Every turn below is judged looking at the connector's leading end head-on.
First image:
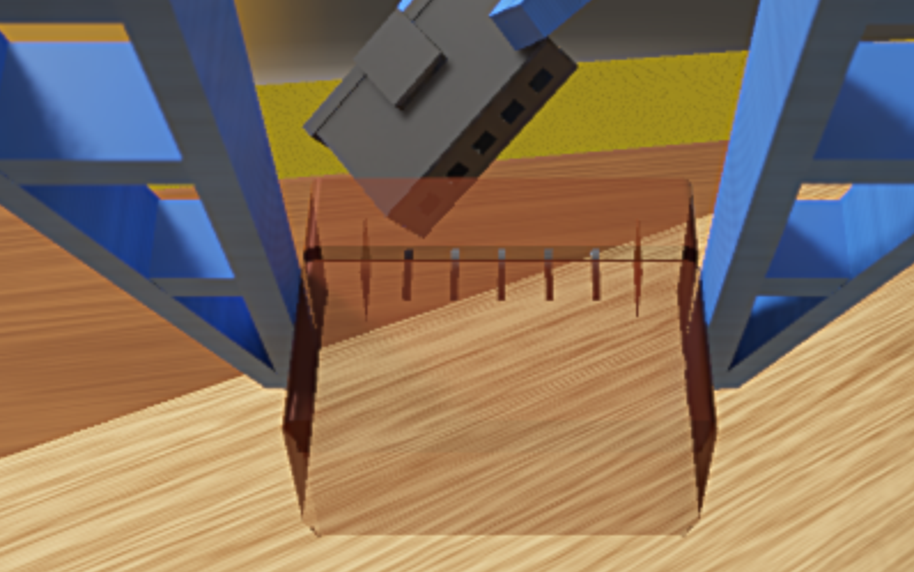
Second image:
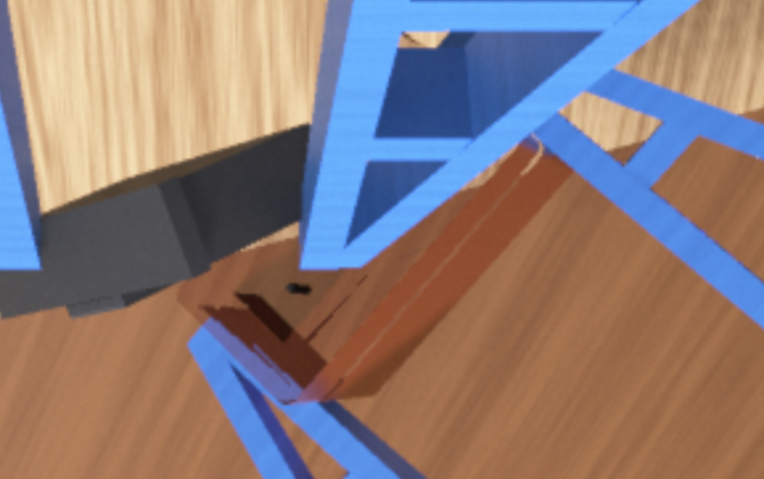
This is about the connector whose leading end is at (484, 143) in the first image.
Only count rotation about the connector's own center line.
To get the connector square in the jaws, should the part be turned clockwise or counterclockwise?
Counterclockwise
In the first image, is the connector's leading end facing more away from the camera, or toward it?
Toward
